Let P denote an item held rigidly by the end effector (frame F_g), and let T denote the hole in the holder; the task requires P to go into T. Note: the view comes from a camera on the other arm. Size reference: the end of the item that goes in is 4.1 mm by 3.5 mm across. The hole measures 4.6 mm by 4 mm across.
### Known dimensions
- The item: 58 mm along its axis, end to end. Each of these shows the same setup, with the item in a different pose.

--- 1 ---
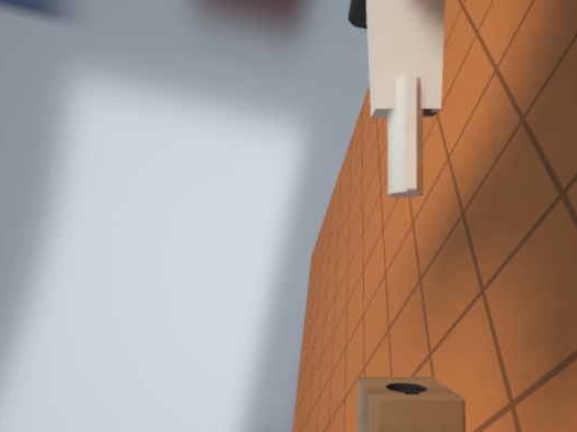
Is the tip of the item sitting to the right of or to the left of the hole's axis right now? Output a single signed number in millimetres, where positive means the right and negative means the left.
0.0
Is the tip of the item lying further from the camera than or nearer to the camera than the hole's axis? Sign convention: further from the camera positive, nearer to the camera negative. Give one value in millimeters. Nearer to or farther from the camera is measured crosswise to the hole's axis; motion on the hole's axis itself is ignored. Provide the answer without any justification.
0.0
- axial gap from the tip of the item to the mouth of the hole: 19.5 mm

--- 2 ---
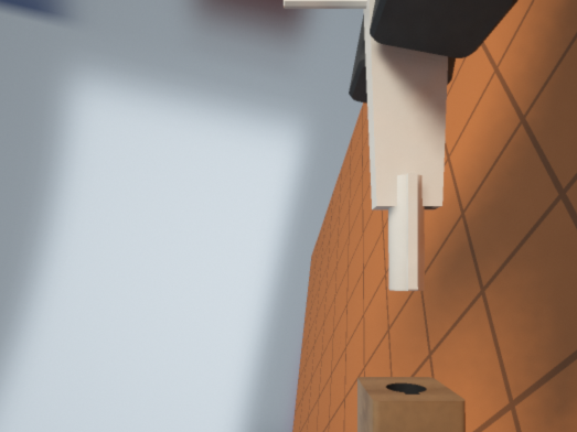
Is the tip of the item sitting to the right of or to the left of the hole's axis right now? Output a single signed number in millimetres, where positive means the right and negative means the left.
+0.1
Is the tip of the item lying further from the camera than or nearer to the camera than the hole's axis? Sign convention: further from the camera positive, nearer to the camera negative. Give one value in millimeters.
0.0
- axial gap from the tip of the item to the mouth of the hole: 9.8 mm

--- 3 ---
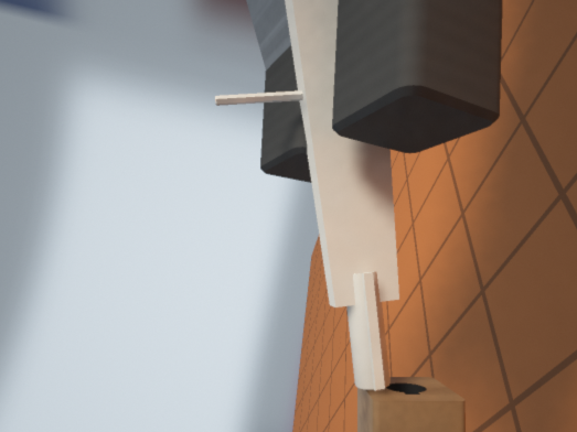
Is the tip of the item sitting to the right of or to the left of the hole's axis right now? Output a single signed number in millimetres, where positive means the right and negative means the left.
-3.3
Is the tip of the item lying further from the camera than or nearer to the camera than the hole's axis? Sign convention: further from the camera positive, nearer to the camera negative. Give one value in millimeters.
-0.9
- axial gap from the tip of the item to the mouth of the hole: 0.3 mm

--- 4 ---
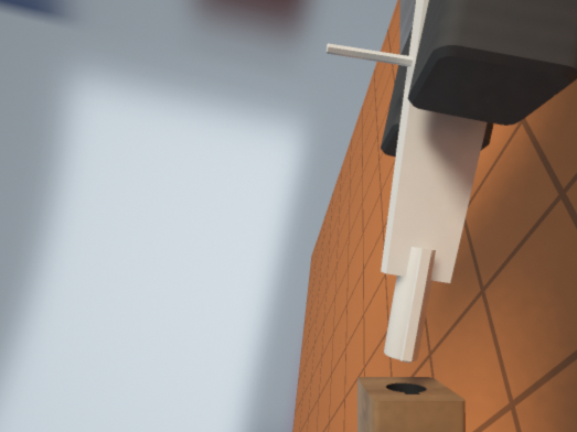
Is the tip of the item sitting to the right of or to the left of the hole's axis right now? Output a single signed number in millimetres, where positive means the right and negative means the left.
-0.5
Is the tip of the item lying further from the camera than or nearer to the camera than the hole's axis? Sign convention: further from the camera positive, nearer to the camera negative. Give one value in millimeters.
+1.2
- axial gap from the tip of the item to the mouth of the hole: 3.0 mm

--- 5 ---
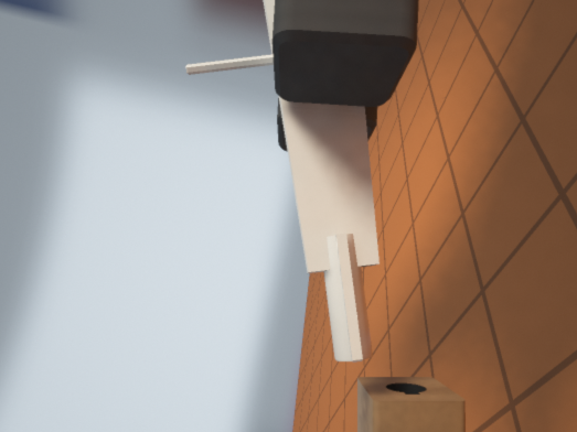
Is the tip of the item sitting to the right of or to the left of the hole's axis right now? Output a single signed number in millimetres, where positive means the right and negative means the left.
-4.9
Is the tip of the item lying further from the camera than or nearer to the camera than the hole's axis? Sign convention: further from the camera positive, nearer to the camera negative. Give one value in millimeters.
-4.8
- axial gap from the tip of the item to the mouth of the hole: 3.7 mm

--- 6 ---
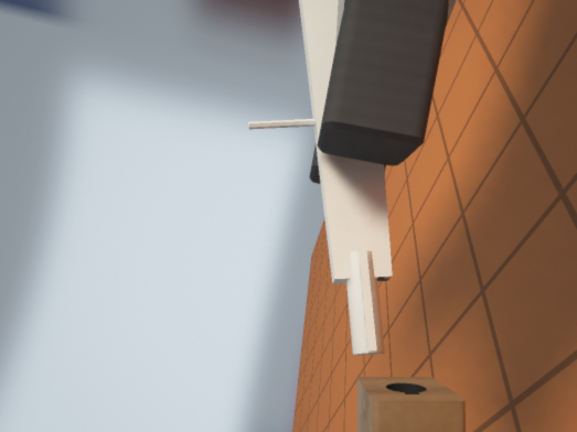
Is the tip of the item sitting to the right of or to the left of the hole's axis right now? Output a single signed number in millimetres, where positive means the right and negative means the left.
-3.8
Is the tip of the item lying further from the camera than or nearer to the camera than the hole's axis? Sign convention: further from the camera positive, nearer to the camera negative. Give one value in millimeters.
+3.1
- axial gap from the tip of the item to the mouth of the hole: 2.7 mm

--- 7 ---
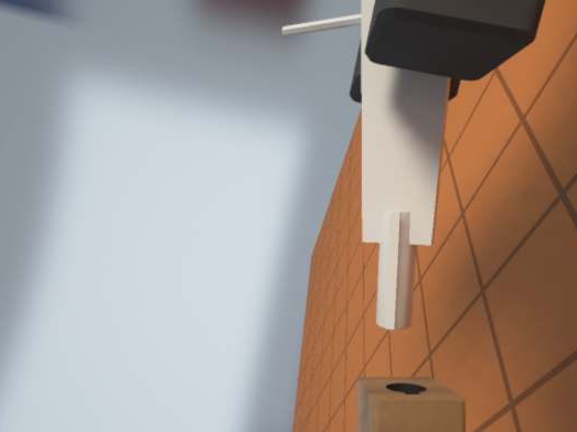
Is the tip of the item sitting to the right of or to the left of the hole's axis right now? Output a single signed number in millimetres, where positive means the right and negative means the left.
-1.2
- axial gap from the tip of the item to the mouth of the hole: 6.4 mm

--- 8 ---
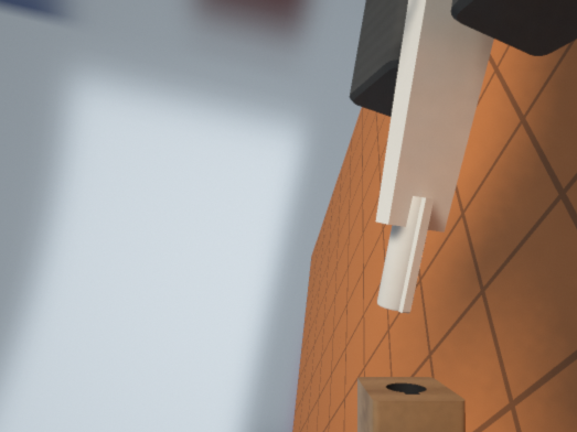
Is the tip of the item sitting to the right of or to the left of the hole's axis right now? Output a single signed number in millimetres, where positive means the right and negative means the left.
-1.2
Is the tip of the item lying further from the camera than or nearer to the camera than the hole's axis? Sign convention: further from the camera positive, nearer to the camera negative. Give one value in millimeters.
+0.9
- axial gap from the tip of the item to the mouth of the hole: 8.1 mm
